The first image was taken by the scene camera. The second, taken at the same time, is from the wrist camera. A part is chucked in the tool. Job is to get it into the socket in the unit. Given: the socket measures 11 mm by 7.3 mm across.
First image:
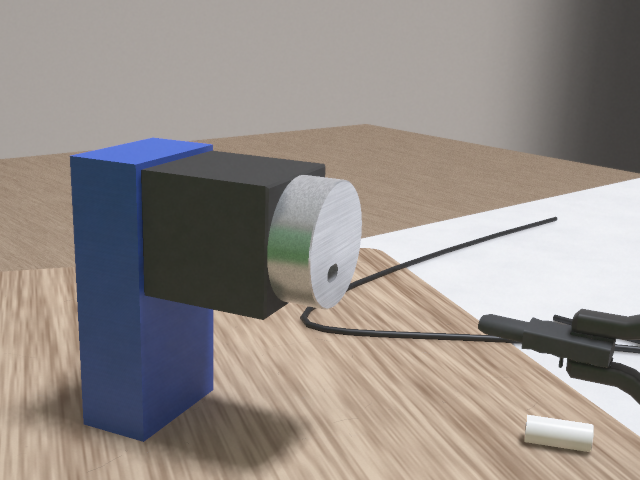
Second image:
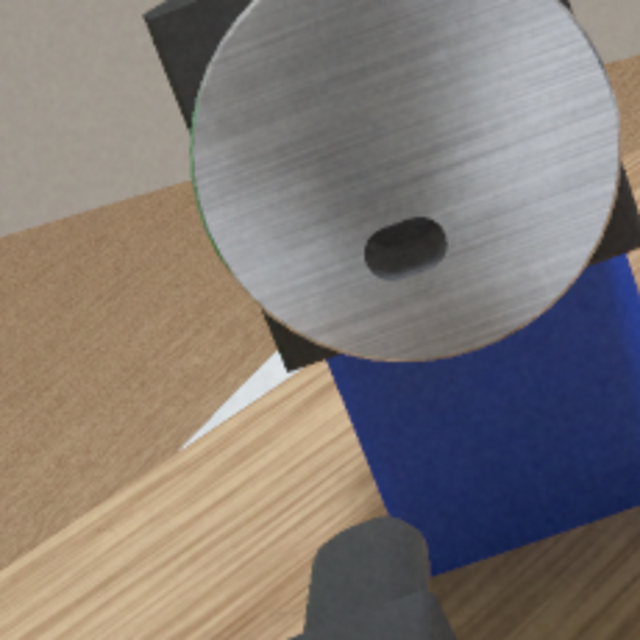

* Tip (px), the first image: (480, 322)
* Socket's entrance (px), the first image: (332, 273)
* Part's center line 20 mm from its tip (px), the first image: (532, 333)
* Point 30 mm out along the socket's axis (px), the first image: (400, 285)
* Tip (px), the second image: (371, 544)
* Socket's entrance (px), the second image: (405, 249)
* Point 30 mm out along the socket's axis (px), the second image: (415, 320)
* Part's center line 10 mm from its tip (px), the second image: (367, 605)
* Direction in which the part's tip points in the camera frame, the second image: [0.03, -0.33, 0.94]
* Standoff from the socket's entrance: 66.0 mm
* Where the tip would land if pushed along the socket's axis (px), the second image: (364, 314)
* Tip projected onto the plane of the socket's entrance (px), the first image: (324, 293)
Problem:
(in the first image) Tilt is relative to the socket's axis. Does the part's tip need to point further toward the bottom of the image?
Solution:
Yes
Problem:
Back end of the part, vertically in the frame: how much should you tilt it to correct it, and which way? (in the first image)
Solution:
2°, up
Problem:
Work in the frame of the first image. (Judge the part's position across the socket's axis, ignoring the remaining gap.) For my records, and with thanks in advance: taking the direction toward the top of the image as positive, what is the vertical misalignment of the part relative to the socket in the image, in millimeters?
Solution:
-8.8 mm
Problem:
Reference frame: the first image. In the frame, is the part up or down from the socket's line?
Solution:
It's down from the line in the frame.
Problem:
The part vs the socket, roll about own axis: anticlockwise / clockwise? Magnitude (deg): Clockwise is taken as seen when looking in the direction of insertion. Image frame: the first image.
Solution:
4 degrees anticlockwise
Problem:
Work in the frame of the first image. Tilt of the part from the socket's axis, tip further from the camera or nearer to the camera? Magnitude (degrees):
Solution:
2 degrees further
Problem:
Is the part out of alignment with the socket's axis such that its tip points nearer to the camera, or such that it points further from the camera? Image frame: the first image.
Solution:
Further
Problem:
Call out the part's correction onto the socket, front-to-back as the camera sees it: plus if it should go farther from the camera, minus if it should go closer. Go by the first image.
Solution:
+5.2 mm
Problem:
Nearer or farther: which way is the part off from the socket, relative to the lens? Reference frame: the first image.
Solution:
Nearer
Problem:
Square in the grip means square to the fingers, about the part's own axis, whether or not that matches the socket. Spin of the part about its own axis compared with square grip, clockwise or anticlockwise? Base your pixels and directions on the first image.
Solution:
Anticlockwise
